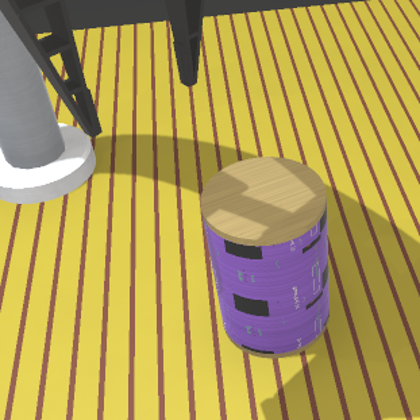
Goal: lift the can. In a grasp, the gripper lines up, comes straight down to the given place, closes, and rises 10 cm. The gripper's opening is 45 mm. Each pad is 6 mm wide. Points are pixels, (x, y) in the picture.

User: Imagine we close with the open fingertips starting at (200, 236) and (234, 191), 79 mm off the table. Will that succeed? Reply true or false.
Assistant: false
